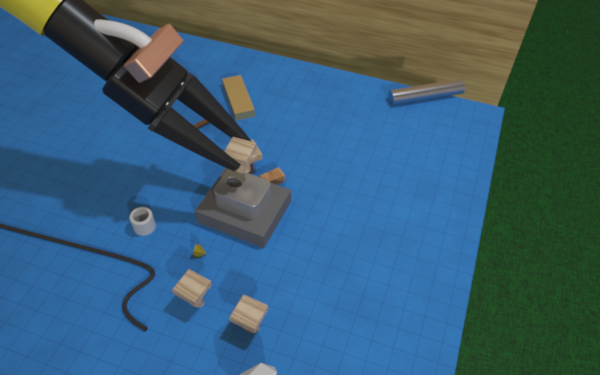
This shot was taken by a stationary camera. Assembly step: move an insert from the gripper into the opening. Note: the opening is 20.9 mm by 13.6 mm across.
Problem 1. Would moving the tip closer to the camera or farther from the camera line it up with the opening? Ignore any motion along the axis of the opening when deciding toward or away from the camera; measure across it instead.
closer
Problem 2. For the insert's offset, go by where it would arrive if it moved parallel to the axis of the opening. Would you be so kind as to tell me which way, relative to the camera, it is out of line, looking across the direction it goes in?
Away from the camera
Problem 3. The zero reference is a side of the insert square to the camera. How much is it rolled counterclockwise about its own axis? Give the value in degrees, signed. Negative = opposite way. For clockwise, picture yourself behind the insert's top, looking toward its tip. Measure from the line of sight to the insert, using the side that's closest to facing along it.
-29
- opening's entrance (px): (233, 182)
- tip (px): (242, 168)
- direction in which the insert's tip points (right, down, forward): [0.01, 0.61, 0.79]
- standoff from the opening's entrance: 16 mm
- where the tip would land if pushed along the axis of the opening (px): (243, 177)
